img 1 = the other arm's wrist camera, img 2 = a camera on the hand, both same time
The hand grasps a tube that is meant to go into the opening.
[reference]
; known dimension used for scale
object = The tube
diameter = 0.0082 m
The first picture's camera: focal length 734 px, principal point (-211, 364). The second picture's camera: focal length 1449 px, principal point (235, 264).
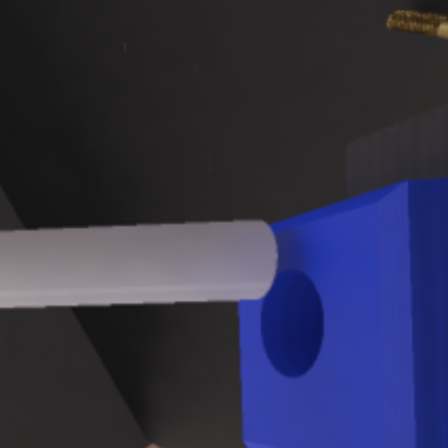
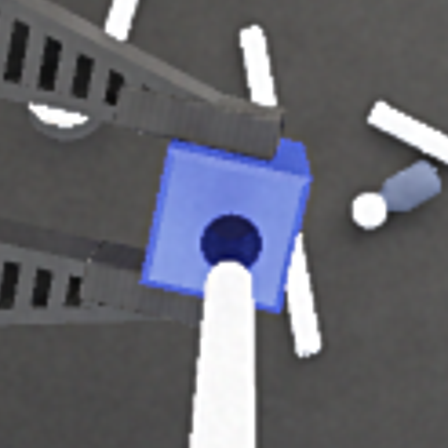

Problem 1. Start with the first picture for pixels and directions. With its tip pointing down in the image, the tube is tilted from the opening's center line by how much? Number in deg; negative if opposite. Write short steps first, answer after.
Tip at (255, 260)
20 mm back along its center line: (57, 267)
If it were straight, that would be at (57, 269)
The difference has a component of 2.0 px up in the image
At about 9.33 px/mm, that's 2.0 / 9.33 = 0.2 mm
Its tail end leans asin(0.2 / 20) = 1° that way, so its tip points down in the image
Final answer: 1
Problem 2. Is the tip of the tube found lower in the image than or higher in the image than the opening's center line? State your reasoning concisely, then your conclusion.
Tip at (255, 260), opening at (290, 323)
Gap along the axis ≈ 2.6 mm
Pushed straight in, it lands at (281, 258)
Its miss has a component of 65.1 px up in the image
Scale that way ≈ 9.66 px/mm
Offset = 65.1 / 9.66 = 6.7 mm
Final answer: Higher
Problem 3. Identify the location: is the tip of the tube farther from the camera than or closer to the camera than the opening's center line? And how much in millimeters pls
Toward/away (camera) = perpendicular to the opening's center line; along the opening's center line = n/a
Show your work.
The first picture: tip at (255, 260), opening at (290, 323)
The second picture: tip at (229, 284), opening at (231, 244)
Let g be the gap along the axis, d the offset away from the first picture's camera, and s the offset downward in the first picture
s ≈ -6.7 mm
In the first picture it looks 2.9 mm out along the axis: 0.88 g + 0.48 d + 0.02 s = 2.9
In the second picture it looks 0.0 mm across the axis (right is positive): 0.97 d + 0.23 s = 0.0
Solving: g = 2.6 mm, d = 1.6 mm
Final answer: 1.6 mm farther
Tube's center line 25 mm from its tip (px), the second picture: (227, 323)
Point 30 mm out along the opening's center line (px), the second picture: (229, 285)
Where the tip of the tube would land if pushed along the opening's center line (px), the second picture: (229, 281)
